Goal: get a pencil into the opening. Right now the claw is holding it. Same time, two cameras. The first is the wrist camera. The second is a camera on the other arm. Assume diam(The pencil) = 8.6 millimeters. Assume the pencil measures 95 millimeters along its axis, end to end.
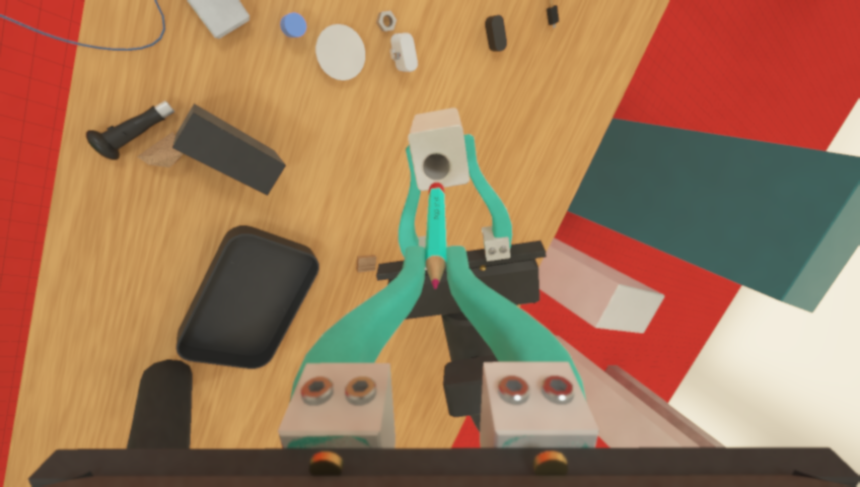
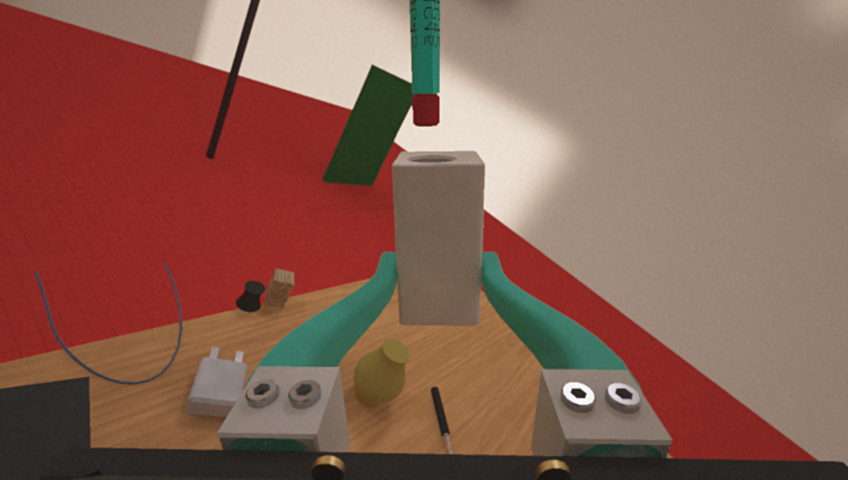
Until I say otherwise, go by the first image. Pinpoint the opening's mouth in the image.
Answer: [436, 167]

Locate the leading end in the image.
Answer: [436, 188]

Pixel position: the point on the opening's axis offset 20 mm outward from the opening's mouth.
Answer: [436, 178]

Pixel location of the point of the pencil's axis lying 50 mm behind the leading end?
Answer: [436, 228]

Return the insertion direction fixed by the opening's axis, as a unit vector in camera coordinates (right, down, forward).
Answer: [0.02, -0.47, 0.88]

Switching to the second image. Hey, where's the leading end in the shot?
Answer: [426, 126]

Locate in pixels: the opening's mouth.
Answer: [431, 158]

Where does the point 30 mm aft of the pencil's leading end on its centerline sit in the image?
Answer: [424, 17]

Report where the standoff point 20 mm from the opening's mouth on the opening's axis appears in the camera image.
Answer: [430, 96]

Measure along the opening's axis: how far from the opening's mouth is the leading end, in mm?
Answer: 11 mm

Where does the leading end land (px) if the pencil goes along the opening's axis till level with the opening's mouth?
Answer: [426, 162]

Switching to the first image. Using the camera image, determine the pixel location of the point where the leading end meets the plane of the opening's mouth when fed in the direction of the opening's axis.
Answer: [436, 182]

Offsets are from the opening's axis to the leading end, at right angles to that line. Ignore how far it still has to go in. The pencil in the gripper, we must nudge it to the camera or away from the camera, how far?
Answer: To the camera, 9 mm.

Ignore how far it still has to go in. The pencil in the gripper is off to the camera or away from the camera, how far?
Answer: Away from the camera, 9 mm.

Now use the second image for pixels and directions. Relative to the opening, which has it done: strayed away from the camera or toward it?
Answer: toward

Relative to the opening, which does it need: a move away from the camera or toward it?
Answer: away
